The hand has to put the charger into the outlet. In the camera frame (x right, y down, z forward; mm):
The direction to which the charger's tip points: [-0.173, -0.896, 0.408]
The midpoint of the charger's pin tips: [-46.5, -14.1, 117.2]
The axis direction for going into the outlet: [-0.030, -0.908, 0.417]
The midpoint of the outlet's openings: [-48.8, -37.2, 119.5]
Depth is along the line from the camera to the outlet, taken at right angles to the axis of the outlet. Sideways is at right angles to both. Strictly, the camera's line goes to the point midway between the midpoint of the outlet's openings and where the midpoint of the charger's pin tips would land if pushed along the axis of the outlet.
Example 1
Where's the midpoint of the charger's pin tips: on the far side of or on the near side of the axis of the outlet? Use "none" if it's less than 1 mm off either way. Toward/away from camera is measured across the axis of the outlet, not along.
far side
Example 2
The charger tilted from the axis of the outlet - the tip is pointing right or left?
left
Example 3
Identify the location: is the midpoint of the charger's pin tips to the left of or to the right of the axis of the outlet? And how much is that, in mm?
right, 5 mm
